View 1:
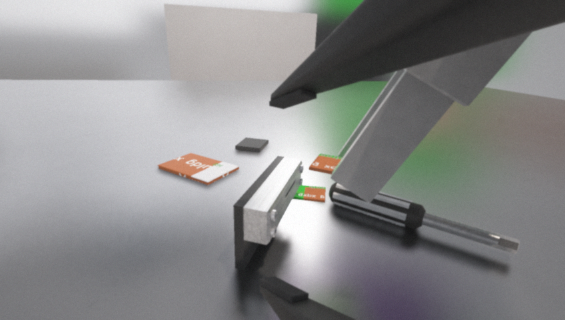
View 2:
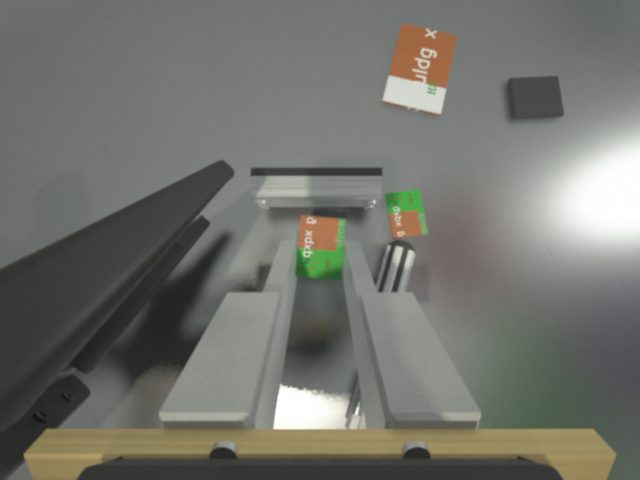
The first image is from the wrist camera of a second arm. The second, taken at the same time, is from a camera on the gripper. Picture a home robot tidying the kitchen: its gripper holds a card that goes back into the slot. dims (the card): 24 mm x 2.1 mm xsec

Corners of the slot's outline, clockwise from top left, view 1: [295, 179], [295, 182], [285, 199], [285, 195]
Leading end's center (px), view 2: [323, 217]
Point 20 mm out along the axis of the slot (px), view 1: [322, 194]

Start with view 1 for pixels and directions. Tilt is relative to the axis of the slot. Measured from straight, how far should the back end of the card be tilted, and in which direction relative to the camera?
4.7°, away from the camera

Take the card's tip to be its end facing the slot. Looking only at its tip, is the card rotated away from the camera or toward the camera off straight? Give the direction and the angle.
Away from the camera, 4.7°
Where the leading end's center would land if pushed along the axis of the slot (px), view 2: [323, 192]

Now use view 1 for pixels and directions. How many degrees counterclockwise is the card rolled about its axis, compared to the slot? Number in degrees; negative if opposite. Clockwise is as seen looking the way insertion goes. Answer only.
0.0
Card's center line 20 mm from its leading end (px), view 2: [320, 254]

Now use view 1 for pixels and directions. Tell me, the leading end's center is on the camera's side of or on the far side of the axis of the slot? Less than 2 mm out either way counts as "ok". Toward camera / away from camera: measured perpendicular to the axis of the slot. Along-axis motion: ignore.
Camera's side

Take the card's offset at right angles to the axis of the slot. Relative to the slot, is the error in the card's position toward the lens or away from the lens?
Toward the lens
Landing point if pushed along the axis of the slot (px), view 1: [292, 158]
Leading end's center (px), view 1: [314, 161]
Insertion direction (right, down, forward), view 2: [0.00, -0.99, 0.14]
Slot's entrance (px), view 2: [325, 202]
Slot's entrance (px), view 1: [290, 189]
